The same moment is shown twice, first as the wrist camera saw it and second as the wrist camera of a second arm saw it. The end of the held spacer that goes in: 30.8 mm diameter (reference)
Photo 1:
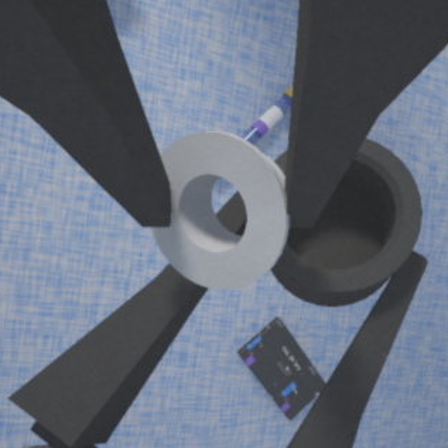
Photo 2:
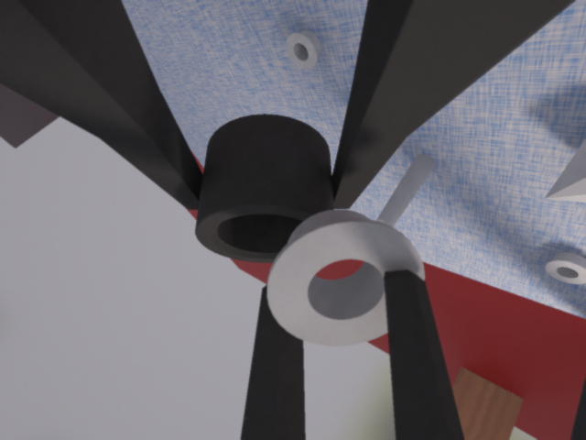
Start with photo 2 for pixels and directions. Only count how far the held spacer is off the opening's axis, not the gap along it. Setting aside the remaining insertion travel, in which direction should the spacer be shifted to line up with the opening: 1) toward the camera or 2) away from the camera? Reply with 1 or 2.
2
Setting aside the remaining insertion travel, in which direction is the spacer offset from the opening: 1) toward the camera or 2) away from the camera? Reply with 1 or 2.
1
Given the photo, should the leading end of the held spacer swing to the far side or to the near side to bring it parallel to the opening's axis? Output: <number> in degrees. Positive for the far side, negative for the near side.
-34
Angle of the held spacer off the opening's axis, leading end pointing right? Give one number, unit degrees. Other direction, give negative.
-4
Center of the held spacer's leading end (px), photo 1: (242, 202)
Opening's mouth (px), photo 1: (336, 210)
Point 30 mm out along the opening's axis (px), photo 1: (343, 173)
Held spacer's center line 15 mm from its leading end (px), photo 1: (216, 212)
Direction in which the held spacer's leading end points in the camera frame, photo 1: [0.44, -0.28, 0.85]
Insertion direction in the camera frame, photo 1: [0.11, 0.20, 0.97]
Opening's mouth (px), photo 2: (266, 239)
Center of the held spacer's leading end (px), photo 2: (334, 253)
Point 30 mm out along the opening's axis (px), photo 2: (263, 324)
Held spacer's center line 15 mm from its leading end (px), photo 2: (344, 284)
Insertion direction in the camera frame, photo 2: [-0.01, -0.89, 0.46]
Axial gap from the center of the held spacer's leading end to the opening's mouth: 11.5 mm
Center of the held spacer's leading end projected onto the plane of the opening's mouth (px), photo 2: (332, 220)
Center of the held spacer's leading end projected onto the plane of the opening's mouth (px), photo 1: (247, 213)
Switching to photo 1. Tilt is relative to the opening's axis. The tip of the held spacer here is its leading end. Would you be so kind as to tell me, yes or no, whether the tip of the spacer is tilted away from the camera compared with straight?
Yes
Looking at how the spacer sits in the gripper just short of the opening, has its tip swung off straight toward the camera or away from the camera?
Its tip has swung 27° away from the camera.
